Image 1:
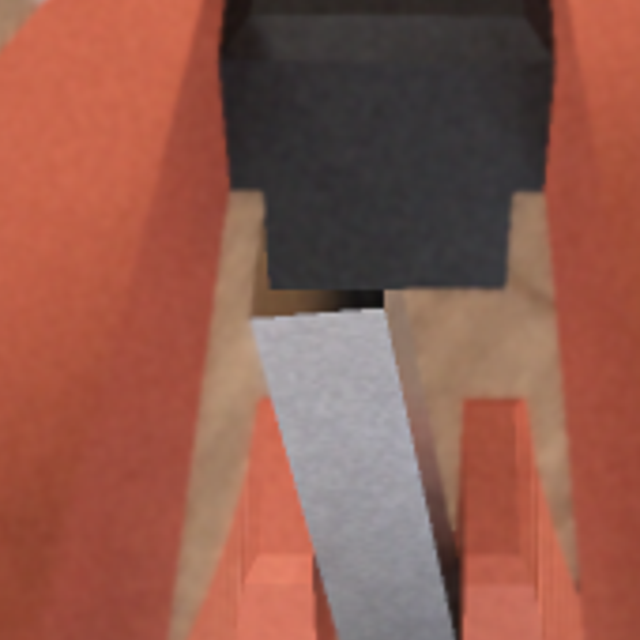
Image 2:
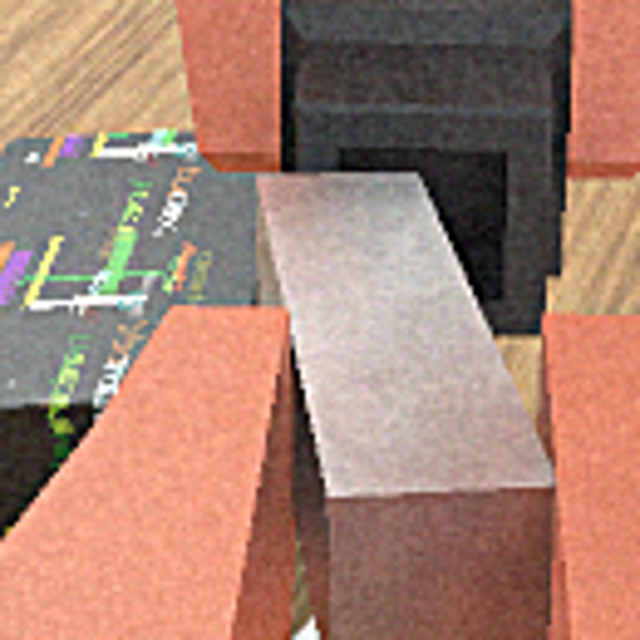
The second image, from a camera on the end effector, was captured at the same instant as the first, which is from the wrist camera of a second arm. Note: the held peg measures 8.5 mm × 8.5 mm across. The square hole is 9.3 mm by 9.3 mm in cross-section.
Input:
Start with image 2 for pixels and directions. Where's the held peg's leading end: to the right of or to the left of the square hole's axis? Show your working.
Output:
Tip at (337, 250), square hole at (422, 226)
Gap along the axis ≈ 5.4 mm
Pushed straight in, it lands at (341, 209)
Its miss has a component of 81.7 px to the left
Scale that way ≈ 18.12 px/mm
Offset = 81.7 / 18.12 = 4.5 mm
Answer: left
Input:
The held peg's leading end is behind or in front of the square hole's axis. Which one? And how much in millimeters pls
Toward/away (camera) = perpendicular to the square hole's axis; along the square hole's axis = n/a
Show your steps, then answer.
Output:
Image 2: tip at (337, 250), square hole at (422, 226)
Image 1: tip at (320, 261), square hole at (389, 198)
Let g be the gap along the axis, d the offset away from image 2's camera, and s the offset to the right in image 2
s ≈ -4.5 mm
In image 2 it looks 1.5 mm out along the axis: 0.41 g + 0.91 d + 0.04 s = 1.5
In image 1 it looks 3.9 mm out along the axis: 0.61 g - 0.79 d - 0.04 s = 3.9
Solving: g = 5.4 mm, d = -0.6 mm
Answer: in front, 0.6 mm
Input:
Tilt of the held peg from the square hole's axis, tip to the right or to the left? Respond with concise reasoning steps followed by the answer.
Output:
Tip at (337, 250)
30 mm back along its center line: (406, 472)
If it were straight, that would be at (303, 550)
The difference has a component of 96.8 px to the right
At about 24.07 px/mm, that's 96.8 / 24.07 = 4.0 mm
Its rear end leans asin(4.0 / 30) = 8° that way, so its tip points to the left
Answer: left
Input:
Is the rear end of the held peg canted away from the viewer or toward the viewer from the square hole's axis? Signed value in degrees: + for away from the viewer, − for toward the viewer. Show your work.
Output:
Tip at (337, 250)
30 mm back along its center line: (406, 472)
If it were straight, that would be at (303, 550)
The difference has a component of 78.5 px toward the viewer
At about 20.56 px/mm, that's 78.5 / 20.56 = 3.8 mm
Its rear end leans asin(3.8 / 30) = 7° that way, so its tip points away from the viewer
Answer: -7
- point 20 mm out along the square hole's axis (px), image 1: (390, 375)
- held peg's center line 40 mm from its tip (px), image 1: (404, 616)
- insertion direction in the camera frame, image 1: [0.02, -0.73, -0.68]
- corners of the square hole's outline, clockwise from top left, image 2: (338, 146), (508, 150), (503, 302), (339, 299)
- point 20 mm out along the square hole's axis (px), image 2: (416, 397)
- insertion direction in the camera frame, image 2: [-0.03, -0.47, 0.88]
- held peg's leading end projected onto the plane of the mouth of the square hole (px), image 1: (317, 210)
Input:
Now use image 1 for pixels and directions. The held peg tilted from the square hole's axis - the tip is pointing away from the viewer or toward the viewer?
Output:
away
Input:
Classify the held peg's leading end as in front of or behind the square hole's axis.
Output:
in front
